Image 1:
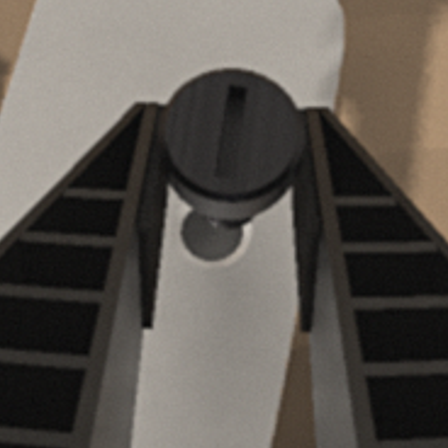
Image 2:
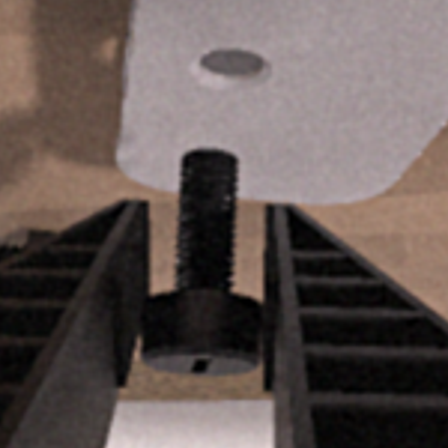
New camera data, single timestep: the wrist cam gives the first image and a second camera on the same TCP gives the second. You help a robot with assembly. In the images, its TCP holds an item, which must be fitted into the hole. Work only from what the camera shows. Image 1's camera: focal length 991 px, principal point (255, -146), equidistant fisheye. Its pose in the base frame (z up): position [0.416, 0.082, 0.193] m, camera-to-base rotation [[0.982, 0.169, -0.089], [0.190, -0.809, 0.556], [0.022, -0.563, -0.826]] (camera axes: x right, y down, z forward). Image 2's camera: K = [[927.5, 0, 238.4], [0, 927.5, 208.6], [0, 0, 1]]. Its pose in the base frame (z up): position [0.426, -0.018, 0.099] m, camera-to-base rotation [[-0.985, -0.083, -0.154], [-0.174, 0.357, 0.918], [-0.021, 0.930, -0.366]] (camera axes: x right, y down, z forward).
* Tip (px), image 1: (229, 201)
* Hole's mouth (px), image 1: (211, 230)
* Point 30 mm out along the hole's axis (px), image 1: (207, 187)
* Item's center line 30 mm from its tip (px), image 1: (231, 142)
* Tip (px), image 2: (209, 158)
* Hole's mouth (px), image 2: (231, 70)
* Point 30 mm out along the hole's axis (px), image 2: (226, 236)
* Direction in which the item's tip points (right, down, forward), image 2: [0.03, -0.94, 0.34]
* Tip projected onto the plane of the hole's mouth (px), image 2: (212, 74)
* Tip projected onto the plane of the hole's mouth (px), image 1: (229, 223)
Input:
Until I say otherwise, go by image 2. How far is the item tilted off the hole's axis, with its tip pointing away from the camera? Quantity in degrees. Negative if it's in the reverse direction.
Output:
-1
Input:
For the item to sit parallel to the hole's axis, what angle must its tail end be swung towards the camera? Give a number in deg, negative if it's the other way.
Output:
1
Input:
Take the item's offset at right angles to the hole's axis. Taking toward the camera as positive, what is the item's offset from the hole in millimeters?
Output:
-1.5 mm
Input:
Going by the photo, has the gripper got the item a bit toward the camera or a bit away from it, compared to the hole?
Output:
A bit away from the camera, 1.5 mm.
